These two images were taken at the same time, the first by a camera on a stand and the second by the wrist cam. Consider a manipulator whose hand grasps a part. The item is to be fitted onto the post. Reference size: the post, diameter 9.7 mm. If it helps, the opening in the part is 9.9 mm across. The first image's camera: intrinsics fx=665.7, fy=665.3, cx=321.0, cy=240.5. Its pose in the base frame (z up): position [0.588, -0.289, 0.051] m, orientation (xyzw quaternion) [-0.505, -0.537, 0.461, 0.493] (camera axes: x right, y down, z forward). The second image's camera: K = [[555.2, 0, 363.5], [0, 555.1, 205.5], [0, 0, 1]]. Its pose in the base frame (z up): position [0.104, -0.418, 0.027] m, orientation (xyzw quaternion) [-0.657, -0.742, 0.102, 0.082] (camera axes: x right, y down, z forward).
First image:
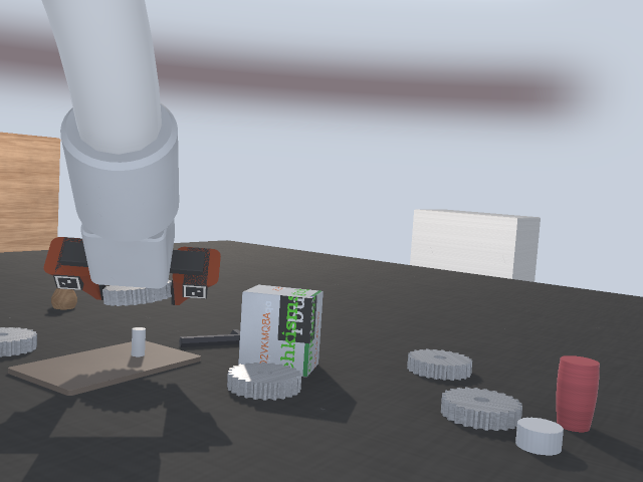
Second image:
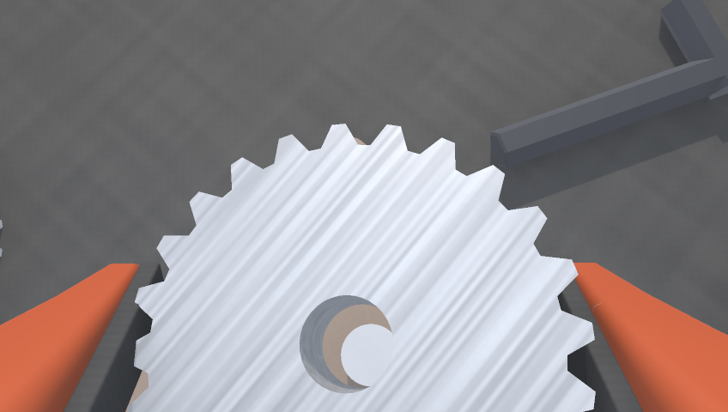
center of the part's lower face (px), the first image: (139, 299)
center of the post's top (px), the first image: (139, 328)
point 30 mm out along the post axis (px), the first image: (140, 288)
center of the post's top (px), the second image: (371, 354)
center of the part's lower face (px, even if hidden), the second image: (362, 345)
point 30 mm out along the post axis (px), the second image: (370, 354)
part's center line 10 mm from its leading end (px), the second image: (346, 343)
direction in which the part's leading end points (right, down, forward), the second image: [0.16, 0.26, 0.95]
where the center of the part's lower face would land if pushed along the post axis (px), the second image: (364, 347)
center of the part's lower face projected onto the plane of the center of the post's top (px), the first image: (137, 328)
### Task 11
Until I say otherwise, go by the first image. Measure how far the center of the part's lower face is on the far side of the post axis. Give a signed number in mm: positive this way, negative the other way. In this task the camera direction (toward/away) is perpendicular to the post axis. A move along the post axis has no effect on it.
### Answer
+1
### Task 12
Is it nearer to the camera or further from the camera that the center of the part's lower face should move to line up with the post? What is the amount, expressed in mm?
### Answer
1 mm nearer
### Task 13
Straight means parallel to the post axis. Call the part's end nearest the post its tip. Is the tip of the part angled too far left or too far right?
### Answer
Too far right
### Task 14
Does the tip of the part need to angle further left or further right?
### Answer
Further left
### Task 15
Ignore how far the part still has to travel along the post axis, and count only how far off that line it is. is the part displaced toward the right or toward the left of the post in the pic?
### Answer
toward the left
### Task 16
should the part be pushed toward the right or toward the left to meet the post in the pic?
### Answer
toward the right
